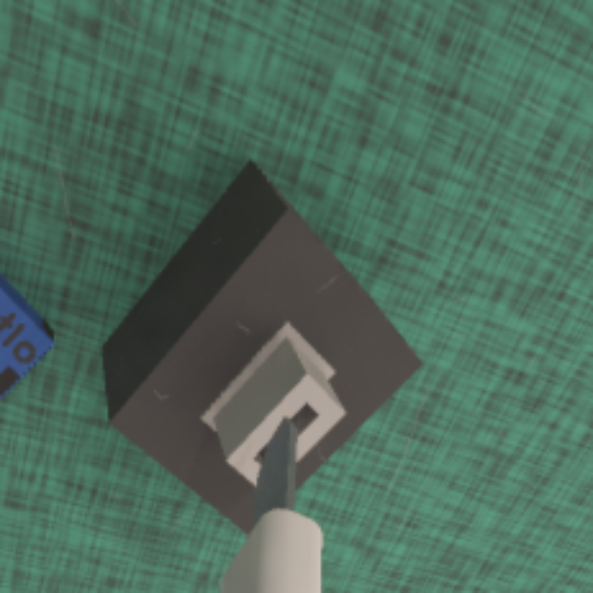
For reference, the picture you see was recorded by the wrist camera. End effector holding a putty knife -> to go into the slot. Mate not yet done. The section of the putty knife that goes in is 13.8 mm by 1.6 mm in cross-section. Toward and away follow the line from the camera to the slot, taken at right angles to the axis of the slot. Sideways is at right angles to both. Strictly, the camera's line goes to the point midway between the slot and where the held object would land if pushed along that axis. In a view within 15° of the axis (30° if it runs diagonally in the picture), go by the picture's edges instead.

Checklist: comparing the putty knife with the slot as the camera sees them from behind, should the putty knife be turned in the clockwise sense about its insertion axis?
Yes
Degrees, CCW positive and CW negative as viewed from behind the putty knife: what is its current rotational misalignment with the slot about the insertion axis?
18°
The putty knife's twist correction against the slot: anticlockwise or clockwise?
The twist correction is clockwise.
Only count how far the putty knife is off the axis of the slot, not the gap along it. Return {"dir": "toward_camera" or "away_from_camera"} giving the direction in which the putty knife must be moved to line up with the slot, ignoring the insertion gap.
{"dir": "away_from_camera"}
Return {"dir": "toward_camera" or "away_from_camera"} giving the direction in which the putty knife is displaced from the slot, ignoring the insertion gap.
{"dir": "toward_camera"}
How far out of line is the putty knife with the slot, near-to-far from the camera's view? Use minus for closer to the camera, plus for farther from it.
-8.3 mm
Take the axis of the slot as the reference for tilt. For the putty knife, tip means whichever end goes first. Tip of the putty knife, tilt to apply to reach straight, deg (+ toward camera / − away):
-5°
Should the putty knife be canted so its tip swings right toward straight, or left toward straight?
Left
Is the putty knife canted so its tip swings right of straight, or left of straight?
Right
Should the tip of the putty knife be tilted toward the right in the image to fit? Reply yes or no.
no
